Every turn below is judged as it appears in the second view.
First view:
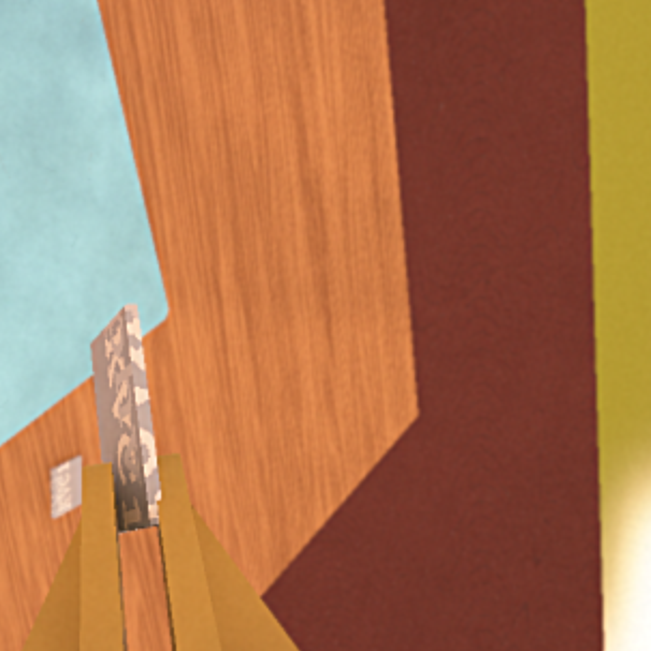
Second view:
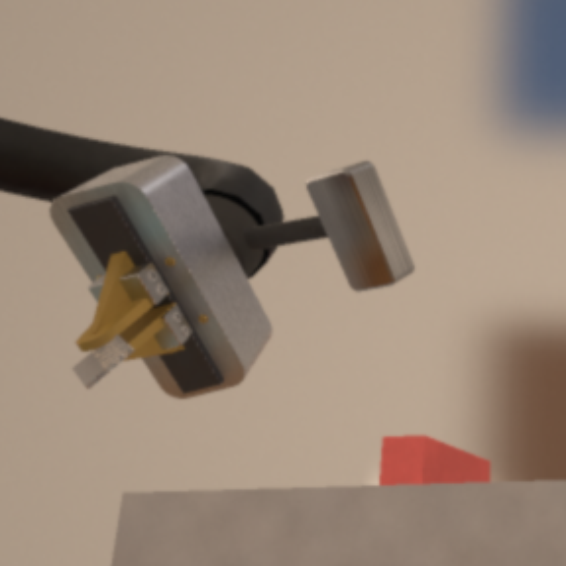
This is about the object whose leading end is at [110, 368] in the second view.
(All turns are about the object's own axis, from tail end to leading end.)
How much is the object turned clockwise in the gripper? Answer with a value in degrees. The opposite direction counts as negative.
-16
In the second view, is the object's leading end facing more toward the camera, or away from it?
Toward
